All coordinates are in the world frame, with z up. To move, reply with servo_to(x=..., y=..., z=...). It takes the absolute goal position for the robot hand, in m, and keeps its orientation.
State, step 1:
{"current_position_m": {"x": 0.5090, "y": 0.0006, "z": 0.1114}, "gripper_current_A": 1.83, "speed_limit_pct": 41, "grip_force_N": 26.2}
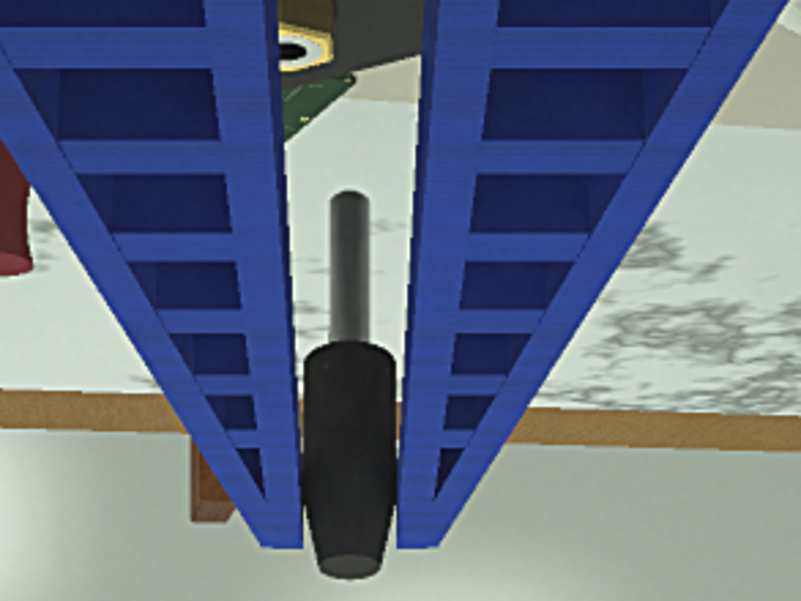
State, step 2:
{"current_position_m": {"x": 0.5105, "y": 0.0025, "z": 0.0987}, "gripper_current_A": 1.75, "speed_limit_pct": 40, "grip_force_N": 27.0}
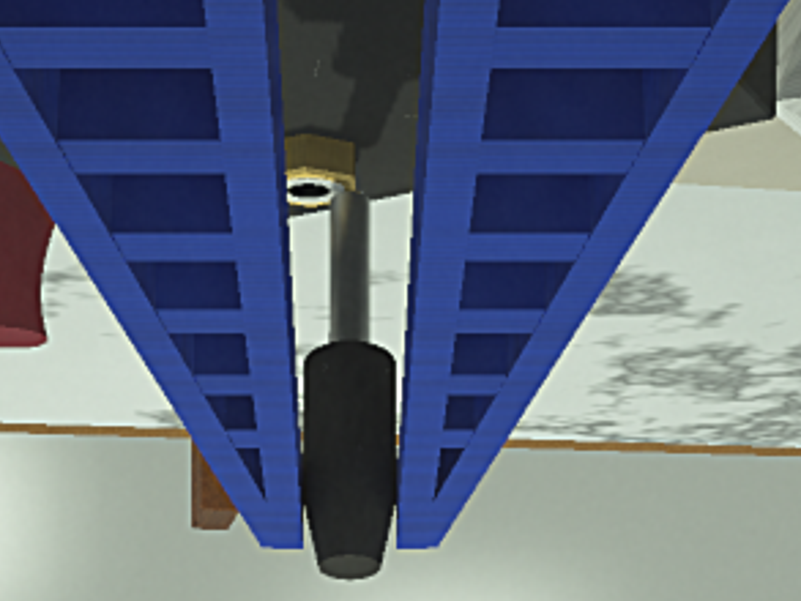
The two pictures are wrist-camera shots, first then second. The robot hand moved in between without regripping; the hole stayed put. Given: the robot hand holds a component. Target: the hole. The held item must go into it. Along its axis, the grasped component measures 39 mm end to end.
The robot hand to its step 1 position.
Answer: servo_to(x=0.5090, y=0.0006, z=0.1114)
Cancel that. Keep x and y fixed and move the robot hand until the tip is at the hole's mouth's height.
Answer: servo_to(x=0.5105, y=0.0025, z=0.0981)
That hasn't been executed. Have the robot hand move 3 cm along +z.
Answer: servo_to(x=0.5105, y=0.0025, z=0.1287)
